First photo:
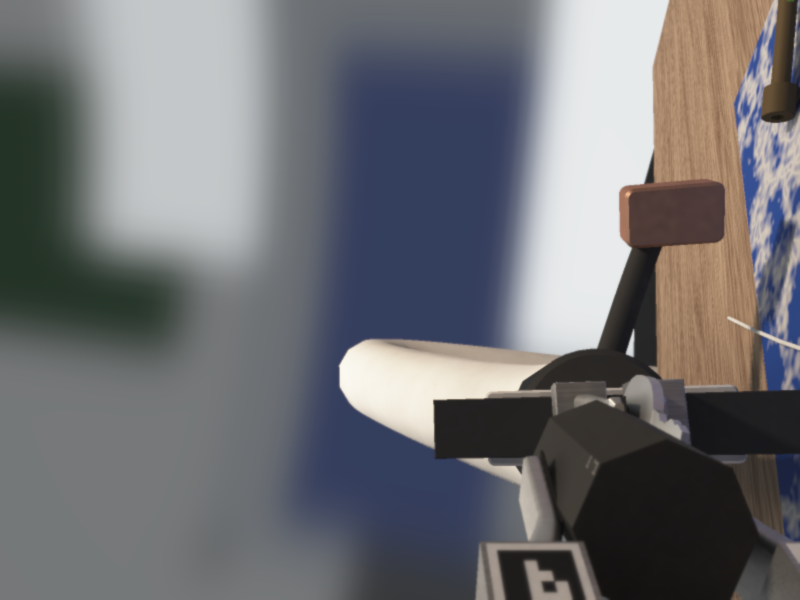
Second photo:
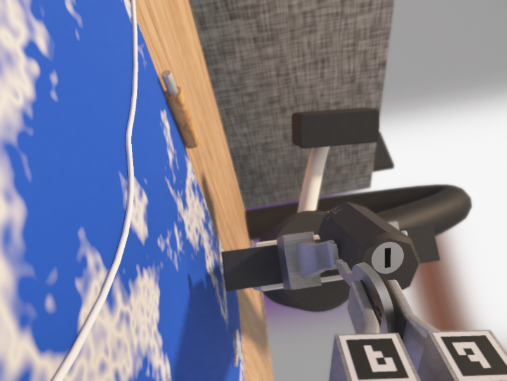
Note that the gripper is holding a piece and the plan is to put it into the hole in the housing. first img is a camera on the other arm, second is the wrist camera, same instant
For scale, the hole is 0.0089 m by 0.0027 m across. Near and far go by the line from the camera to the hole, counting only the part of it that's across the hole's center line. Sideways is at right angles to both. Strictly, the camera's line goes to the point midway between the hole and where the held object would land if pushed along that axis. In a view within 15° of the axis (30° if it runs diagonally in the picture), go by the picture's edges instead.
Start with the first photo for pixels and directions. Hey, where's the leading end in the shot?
(685, 437)
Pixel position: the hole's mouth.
(594, 443)
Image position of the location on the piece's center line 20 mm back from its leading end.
(653, 422)
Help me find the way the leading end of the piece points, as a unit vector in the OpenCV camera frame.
[0.00, -0.01, -1.00]
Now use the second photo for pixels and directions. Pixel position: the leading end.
(338, 262)
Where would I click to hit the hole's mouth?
(387, 257)
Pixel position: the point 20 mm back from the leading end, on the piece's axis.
(359, 285)
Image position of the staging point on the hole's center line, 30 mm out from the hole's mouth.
(427, 292)
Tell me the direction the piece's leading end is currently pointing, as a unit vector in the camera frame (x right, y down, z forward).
[-0.19, -0.24, 0.95]
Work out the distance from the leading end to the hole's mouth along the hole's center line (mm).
1.6
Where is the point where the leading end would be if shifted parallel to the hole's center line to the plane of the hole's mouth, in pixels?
(336, 261)
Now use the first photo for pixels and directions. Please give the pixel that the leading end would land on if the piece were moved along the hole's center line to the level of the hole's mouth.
(687, 438)
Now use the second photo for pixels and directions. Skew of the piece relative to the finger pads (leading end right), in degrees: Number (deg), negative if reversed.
-9
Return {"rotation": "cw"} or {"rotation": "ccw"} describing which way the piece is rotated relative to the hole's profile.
{"rotation": "ccw"}
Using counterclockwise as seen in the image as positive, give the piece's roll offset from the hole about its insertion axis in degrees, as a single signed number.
10
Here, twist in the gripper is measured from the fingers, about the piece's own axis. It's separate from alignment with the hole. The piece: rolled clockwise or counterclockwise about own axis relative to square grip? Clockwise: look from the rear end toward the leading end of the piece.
Counterclockwise
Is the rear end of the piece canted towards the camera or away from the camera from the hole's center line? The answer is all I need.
Away
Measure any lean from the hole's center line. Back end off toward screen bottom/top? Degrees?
Toward screen top, 2°
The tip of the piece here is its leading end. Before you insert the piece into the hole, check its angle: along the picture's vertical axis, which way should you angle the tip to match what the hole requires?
Up
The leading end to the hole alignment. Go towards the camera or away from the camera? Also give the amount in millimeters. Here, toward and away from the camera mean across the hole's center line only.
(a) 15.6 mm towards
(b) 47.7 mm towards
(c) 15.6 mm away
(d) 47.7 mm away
c
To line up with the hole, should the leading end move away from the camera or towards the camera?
Away
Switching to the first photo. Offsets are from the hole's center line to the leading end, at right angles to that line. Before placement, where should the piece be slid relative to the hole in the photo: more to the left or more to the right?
It should be slid more to the left.
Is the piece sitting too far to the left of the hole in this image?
No
